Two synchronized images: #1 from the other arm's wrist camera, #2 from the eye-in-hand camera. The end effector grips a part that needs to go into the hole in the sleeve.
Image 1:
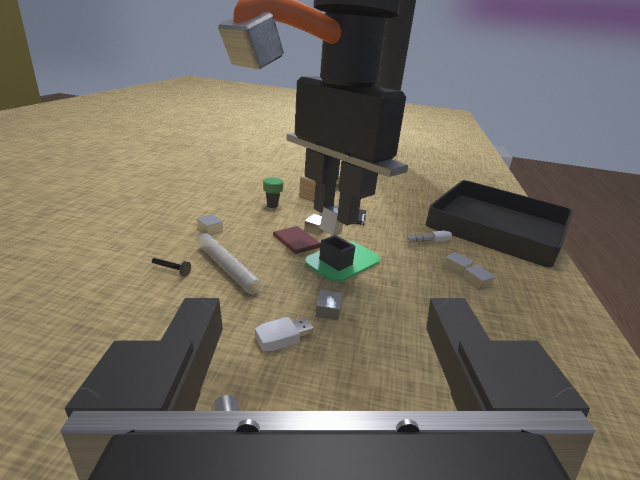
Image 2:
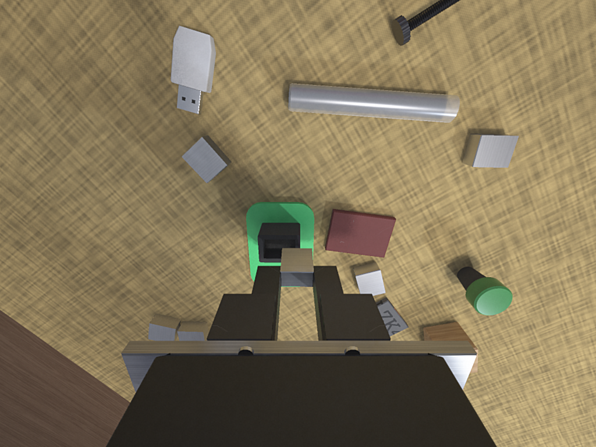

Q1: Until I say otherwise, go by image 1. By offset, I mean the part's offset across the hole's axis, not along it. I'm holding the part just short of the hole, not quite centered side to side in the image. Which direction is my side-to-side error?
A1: Leftward.

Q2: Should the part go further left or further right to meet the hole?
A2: right

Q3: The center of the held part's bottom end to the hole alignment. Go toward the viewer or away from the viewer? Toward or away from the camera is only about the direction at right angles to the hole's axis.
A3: toward

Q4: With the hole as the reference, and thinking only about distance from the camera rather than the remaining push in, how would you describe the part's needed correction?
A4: Closer to the camera

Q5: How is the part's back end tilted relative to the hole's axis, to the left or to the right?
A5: right

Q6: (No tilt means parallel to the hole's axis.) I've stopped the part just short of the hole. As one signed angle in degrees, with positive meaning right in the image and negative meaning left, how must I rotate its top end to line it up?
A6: -6°

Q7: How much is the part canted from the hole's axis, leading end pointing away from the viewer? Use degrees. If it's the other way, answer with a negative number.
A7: -7
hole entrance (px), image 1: (338, 243)
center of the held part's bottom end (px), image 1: (330, 231)
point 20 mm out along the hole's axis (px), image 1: (340, 222)
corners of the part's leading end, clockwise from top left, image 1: (319, 228), (327, 227), (340, 234), (332, 235)
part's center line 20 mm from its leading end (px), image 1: (334, 210)
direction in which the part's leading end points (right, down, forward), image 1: [-0.20, 0.91, 0.37]
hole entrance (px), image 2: (279, 249)
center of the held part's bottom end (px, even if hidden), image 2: (297, 255)
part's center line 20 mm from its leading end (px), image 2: (296, 279)
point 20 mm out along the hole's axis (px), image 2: (276, 267)
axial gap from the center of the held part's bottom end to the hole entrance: 7.0 mm
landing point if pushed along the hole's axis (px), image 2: (297, 249)
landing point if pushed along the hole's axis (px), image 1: (329, 238)

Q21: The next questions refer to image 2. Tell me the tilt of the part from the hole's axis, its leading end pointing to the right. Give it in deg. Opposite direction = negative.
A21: -1
